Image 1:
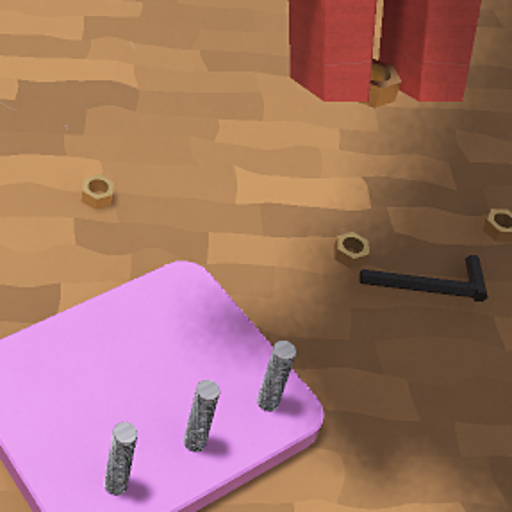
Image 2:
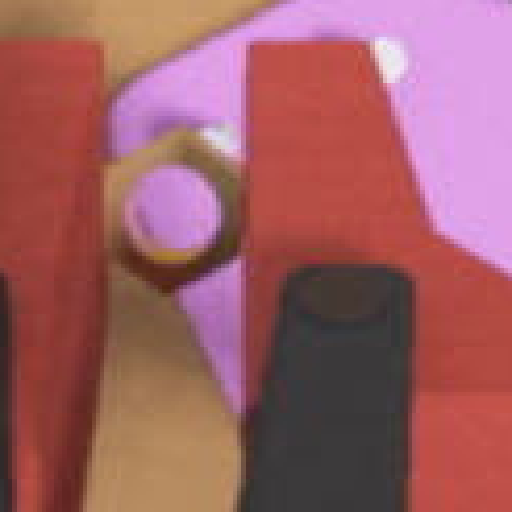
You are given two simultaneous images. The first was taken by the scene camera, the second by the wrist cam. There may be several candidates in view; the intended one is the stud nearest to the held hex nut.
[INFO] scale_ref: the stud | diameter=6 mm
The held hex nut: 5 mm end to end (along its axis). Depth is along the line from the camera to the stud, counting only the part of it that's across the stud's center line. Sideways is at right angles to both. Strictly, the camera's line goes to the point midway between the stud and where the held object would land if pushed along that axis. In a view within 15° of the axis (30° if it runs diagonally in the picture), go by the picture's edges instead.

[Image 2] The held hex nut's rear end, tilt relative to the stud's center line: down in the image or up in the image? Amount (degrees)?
down, 6°
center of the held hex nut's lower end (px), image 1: x=367, y=92
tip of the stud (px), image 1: x=285, y=349
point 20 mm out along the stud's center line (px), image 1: x=301, y=299
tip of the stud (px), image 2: x=211, y=151
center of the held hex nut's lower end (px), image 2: x=180, y=201
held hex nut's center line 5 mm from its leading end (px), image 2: x=172, y=214
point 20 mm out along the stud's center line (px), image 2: x=206, y=158
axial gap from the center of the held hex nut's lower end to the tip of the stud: 86.3 mm
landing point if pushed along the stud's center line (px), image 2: x=211, y=152
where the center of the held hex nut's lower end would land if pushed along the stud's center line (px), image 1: x=284, y=348
